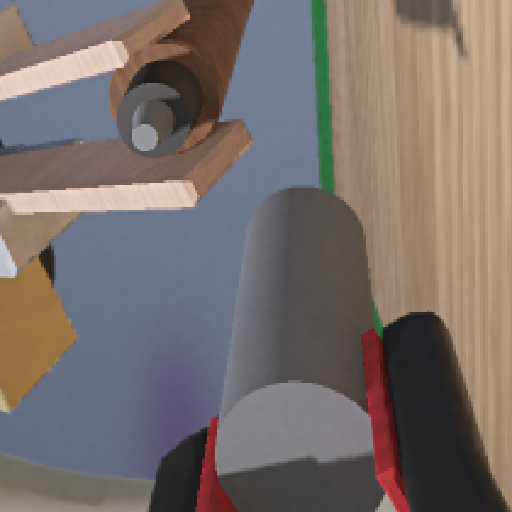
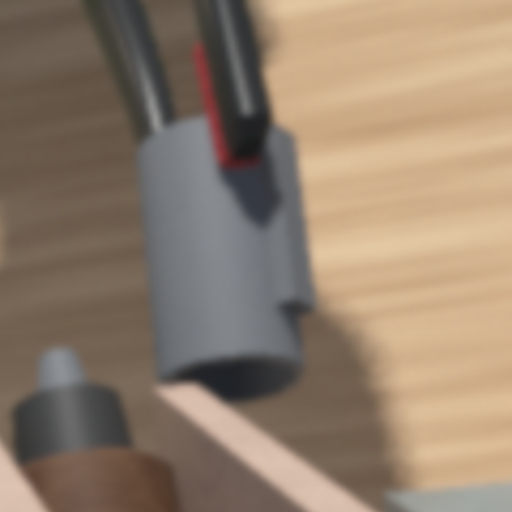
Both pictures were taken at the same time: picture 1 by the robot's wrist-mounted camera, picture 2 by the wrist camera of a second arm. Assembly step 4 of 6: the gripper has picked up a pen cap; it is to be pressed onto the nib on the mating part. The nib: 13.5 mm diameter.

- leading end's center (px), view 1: x=305, y=241
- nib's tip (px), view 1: x=144, y=137
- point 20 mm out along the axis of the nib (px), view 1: x=107, y=212
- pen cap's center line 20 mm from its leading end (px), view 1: x=303, y=360
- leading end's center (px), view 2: x=231, y=382
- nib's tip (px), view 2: x=57, y=356
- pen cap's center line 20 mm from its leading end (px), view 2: x=215, y=234
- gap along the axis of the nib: 1.3 mm
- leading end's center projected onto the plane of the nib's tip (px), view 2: x=233, y=392
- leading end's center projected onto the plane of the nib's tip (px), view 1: x=305, y=236

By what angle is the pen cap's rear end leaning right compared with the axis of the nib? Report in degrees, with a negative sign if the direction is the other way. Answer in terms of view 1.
-0.1

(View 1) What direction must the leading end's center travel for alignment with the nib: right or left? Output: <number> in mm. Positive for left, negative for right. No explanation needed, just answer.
26.8

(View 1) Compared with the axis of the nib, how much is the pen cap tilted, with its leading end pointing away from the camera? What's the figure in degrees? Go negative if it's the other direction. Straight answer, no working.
-5.7

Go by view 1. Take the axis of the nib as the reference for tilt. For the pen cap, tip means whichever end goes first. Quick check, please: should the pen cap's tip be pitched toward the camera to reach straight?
No

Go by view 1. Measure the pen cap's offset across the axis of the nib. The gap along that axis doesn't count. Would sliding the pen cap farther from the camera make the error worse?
Yes

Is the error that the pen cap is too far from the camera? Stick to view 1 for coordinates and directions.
Yes

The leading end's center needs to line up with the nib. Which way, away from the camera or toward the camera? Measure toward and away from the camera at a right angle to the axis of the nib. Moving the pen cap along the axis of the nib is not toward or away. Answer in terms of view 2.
toward
